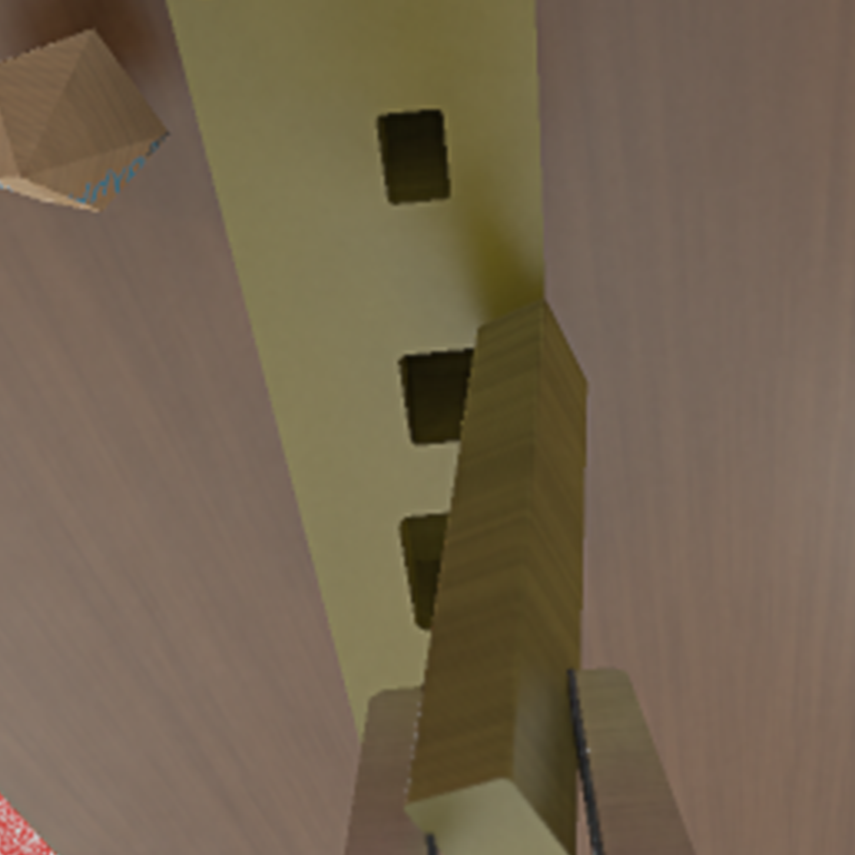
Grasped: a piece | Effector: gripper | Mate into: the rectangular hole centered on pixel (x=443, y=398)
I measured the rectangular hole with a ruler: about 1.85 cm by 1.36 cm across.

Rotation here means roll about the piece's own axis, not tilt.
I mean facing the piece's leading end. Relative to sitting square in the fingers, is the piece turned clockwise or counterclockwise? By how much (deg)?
Clockwise, 23 deg

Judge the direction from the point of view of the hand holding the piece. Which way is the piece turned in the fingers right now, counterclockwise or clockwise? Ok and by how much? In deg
Counterclockwise, 23 deg

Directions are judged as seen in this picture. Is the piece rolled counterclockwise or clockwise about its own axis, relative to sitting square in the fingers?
Counterclockwise
